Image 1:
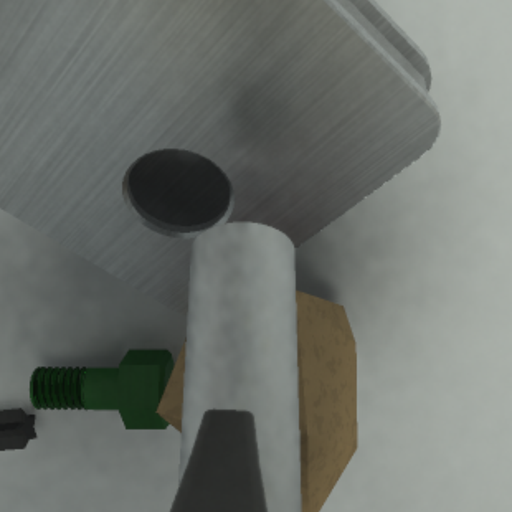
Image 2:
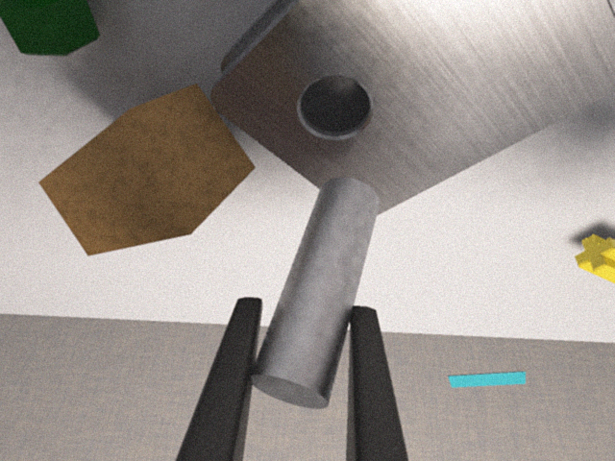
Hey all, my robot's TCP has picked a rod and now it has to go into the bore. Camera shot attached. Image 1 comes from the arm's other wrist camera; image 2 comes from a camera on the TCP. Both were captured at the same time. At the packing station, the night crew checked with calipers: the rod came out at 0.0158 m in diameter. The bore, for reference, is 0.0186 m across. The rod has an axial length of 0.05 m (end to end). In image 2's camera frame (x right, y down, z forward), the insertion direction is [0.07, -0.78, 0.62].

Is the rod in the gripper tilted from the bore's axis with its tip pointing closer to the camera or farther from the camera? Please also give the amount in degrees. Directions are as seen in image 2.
Closer, 1°
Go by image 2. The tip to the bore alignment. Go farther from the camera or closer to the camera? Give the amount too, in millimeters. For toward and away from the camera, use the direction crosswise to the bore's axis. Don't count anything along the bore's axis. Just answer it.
Closer, 13.2 mm
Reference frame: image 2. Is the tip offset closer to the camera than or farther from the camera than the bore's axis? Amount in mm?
Farther, 13.2 mm
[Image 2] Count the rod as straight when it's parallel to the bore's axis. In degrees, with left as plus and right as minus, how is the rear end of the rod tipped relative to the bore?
+13°
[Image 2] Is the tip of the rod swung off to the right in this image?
Yes.
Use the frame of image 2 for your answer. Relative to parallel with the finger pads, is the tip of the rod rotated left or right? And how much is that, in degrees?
Right, 13°
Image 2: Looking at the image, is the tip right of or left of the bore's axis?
Right
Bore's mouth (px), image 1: (178, 196)
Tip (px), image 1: (242, 253)
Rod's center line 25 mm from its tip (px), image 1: (240, 407)
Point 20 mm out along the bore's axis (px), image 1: (163, 277)
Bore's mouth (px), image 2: (335, 110)
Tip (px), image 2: (349, 199)
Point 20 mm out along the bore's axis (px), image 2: (332, 162)
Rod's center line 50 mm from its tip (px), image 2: (288, 391)
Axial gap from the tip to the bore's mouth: 19.5 mm
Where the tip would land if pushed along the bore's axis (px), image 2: (349, 149)
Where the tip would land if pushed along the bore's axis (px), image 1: (249, 173)
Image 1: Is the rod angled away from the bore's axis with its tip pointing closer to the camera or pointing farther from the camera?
Closer
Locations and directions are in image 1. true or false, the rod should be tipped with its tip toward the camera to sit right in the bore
false
